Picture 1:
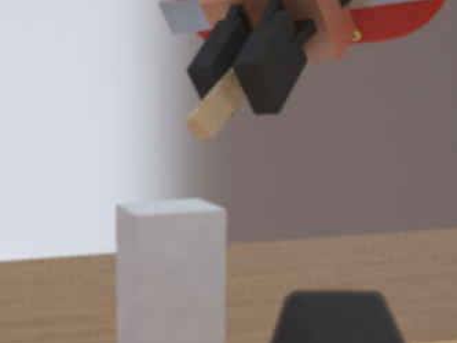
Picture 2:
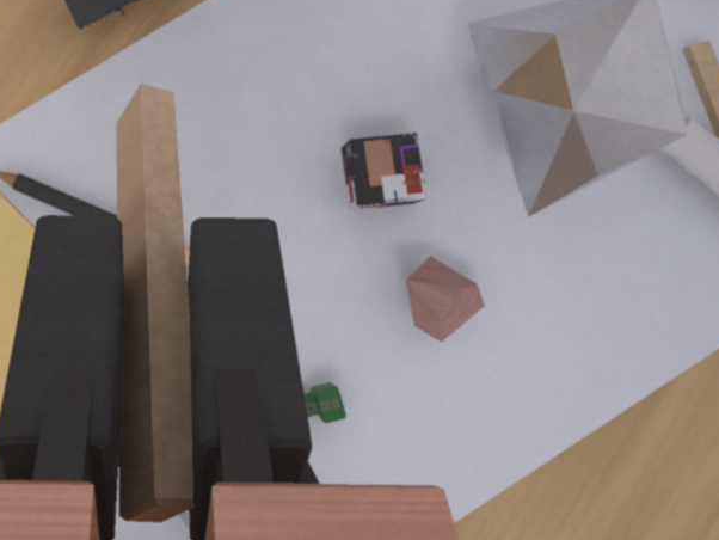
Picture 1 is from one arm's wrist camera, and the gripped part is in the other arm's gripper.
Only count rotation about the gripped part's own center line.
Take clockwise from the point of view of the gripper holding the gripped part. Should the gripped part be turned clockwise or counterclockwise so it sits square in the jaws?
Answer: counterclockwise
